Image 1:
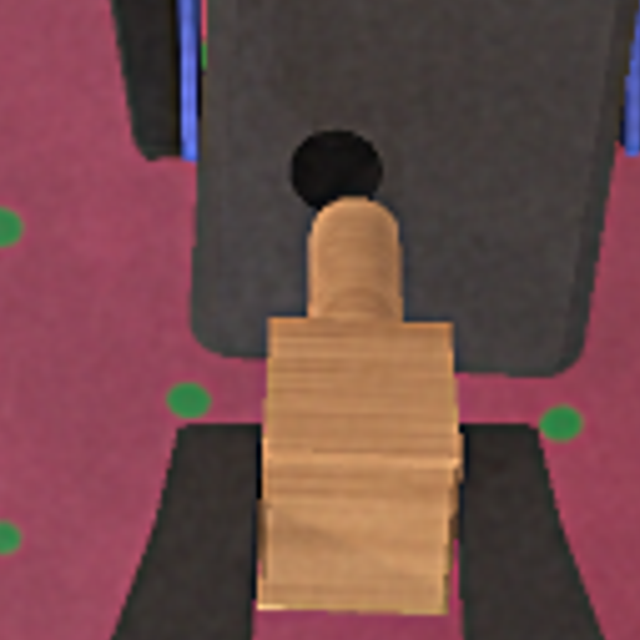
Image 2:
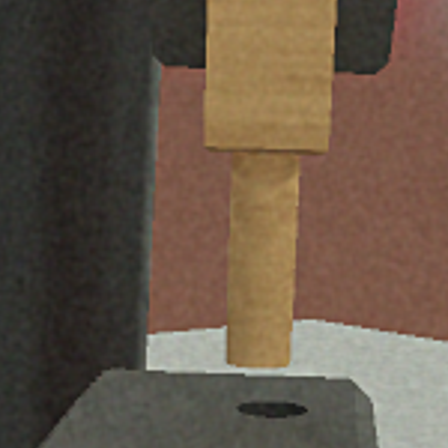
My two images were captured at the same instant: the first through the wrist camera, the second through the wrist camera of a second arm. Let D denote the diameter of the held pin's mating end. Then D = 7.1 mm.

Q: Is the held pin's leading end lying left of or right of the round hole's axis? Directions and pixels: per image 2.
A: left

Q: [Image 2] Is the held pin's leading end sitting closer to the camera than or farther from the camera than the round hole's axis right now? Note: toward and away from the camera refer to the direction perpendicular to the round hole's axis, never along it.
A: farther

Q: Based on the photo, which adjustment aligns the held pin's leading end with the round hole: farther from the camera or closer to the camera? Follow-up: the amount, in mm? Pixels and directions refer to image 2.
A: 3.6 mm closer
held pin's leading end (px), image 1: [354, 237]
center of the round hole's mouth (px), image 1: [335, 171]
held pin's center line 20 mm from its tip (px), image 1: [356, 373]
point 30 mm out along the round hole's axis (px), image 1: [337, 371]
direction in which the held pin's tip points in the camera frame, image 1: [-0.01, -0.44, 0.90]
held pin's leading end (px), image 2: [257, 362]
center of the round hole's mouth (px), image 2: [271, 409]
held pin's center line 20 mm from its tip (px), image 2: [265, 173]
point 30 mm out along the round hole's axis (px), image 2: [282, 117]
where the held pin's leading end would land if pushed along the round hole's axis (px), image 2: [256, 401]
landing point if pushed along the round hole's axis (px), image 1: [354, 211]
